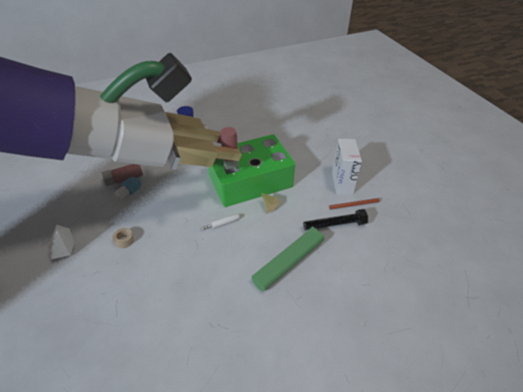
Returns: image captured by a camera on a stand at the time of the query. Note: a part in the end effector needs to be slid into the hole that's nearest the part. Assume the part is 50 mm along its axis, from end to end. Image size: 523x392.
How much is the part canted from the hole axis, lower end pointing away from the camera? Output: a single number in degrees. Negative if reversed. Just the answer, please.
0

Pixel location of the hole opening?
(231, 168)

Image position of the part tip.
(230, 164)

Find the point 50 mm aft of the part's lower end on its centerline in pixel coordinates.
(228, 131)

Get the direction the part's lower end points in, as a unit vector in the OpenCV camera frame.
[0.00, 0.70, 0.72]

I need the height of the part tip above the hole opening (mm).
7.4 mm

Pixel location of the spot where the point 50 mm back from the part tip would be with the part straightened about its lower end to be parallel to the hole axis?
(228, 131)

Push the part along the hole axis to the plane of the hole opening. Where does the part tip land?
(231, 168)
